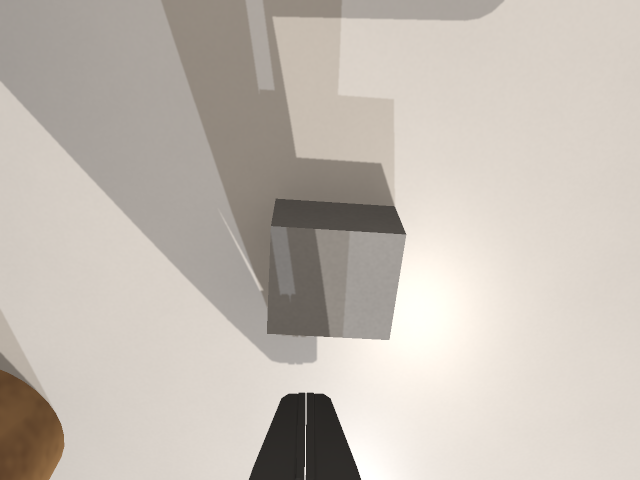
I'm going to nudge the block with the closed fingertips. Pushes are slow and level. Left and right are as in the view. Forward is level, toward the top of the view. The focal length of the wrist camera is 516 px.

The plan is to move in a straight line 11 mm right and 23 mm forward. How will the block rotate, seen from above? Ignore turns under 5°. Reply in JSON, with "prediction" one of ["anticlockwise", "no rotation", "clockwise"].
{"prediction": "anticlockwise"}
